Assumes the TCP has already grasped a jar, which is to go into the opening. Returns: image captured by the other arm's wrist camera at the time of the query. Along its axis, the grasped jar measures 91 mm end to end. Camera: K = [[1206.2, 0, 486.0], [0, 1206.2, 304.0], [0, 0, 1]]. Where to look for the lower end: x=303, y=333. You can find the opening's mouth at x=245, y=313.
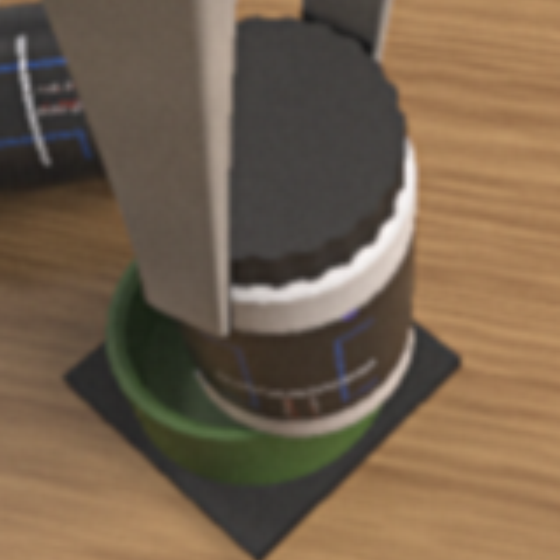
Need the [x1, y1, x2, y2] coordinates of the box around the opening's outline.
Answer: [122, 214, 367, 423]
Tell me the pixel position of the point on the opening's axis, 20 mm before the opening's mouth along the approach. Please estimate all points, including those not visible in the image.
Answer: x=232, y=270
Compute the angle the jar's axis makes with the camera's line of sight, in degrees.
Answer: 24 degrees
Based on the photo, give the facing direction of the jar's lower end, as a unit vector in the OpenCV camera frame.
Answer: [-0.06, 0.42, 0.91]
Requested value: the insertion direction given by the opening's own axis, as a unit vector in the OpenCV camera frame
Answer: [-0.01, 0.52, 0.85]
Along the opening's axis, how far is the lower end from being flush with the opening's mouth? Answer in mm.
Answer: 5.0 mm
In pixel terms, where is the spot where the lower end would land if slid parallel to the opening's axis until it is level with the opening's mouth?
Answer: x=305, y=343
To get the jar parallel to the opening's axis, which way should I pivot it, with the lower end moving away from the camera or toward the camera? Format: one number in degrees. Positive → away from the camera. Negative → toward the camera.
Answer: -7
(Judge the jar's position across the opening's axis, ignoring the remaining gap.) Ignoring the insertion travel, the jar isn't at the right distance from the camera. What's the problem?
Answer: It's too close to the camera.
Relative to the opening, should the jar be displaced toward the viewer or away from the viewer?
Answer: Away from the viewer
